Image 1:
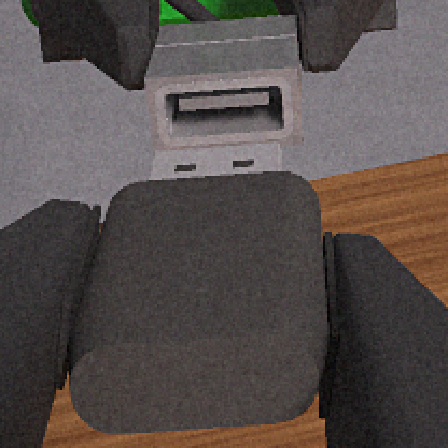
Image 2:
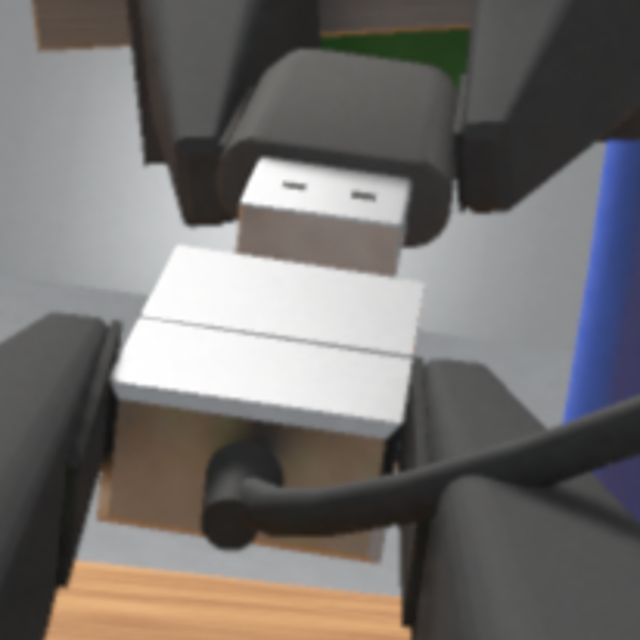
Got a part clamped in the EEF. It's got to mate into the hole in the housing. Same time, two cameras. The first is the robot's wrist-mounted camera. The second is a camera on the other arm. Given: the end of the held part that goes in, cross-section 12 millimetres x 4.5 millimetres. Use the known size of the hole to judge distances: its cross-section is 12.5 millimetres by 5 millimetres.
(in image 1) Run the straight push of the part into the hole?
Yes. It's lined up and straight, so guide it straight in.

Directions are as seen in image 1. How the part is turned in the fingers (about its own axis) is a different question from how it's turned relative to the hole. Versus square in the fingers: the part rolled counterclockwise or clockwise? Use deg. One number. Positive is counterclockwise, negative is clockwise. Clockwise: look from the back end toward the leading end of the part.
+12
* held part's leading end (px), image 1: (219, 168)
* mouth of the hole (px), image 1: (224, 111)
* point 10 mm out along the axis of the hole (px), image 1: (220, 141)
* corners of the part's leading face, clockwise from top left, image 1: (153, 150), (279, 141), (283, 185), (158, 194)
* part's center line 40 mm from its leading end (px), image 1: (197, 356)
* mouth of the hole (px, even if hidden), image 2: (292, 326)
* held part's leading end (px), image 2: (317, 242)
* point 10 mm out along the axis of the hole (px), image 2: (308, 276)
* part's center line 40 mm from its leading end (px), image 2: (361, 104)
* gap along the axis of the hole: 17.8 mm
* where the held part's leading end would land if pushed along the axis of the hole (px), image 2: (290, 327)
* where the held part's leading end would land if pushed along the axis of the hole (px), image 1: (225, 112)
